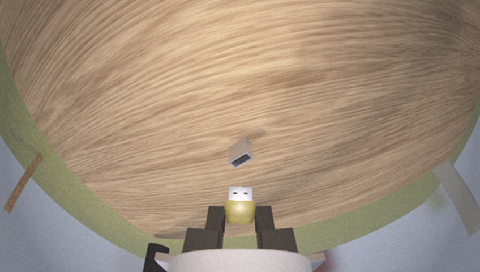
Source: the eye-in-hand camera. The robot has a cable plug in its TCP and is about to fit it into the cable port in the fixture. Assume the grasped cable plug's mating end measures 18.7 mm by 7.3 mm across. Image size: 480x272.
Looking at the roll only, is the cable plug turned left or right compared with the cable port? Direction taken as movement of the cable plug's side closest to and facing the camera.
right
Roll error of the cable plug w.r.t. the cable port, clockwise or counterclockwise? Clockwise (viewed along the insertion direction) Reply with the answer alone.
clockwise
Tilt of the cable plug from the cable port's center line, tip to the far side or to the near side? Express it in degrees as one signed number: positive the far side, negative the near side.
-19
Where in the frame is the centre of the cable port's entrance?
(240, 160)
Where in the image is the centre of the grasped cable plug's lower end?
(240, 188)
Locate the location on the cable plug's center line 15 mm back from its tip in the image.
(240, 205)
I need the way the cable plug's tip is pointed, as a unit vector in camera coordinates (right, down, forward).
[0.02, -0.84, 0.55]
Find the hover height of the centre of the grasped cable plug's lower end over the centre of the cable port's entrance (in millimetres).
32.1
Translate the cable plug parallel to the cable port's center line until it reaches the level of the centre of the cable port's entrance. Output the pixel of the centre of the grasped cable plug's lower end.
(239, 160)
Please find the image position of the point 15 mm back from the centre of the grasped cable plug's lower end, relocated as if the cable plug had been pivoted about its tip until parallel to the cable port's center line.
(241, 203)
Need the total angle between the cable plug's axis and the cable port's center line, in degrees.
19
